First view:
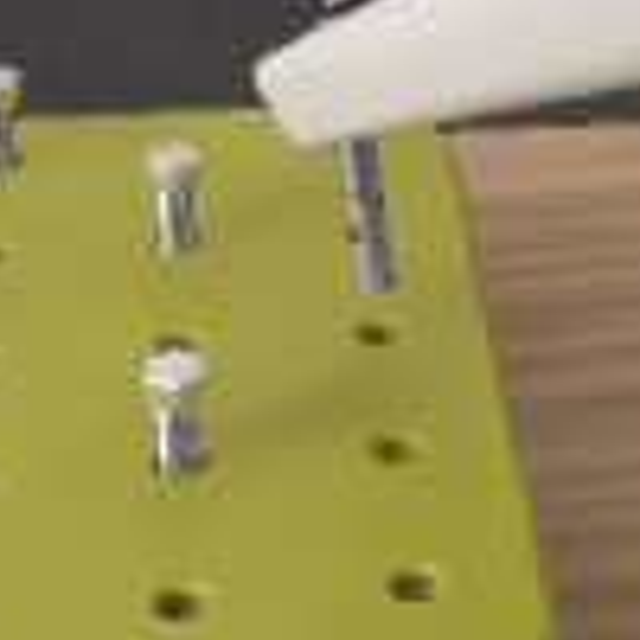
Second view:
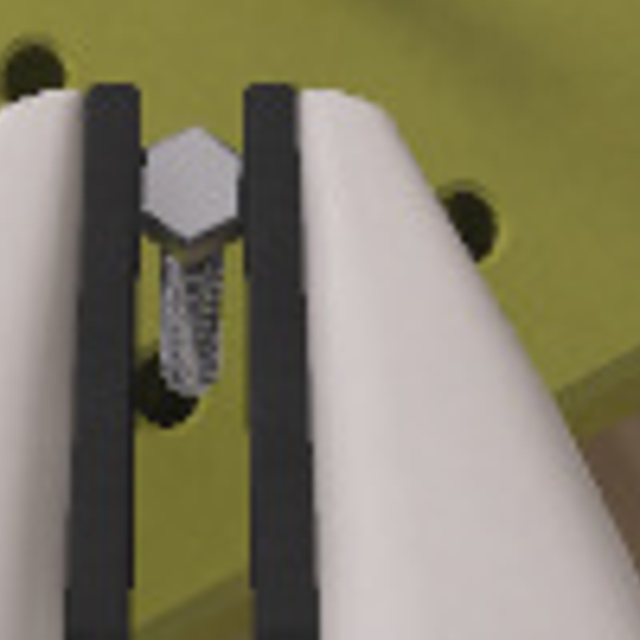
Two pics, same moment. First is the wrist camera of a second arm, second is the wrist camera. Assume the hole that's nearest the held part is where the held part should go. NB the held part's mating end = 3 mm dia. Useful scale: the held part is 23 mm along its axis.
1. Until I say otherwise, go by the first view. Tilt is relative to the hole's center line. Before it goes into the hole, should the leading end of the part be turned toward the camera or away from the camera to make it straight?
away
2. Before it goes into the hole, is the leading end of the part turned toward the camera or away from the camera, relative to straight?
toward
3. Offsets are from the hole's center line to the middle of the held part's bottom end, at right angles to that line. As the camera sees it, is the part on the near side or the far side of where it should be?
the far side
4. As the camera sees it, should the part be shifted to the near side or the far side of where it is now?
the near side
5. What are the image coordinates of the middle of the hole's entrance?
[380, 331]
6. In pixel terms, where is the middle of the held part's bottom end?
[380, 286]
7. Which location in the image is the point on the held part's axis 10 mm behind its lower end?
[363, 177]
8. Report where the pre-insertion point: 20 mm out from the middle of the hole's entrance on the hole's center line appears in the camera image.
[375, 116]
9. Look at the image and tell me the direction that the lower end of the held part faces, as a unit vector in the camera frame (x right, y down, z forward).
[0.10, 0.90, 0.43]
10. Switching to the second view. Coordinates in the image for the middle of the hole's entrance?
[165, 387]
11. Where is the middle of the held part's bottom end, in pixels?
[191, 364]
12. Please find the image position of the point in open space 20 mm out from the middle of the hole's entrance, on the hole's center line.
[158, 305]
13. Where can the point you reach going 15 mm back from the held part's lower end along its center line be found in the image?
[191, 253]
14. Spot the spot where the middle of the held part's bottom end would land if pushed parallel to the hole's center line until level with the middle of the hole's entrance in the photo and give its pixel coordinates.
[191, 377]
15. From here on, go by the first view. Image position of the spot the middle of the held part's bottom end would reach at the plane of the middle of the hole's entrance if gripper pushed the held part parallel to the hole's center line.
[381, 322]
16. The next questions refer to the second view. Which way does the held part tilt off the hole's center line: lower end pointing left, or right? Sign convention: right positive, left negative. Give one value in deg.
-1
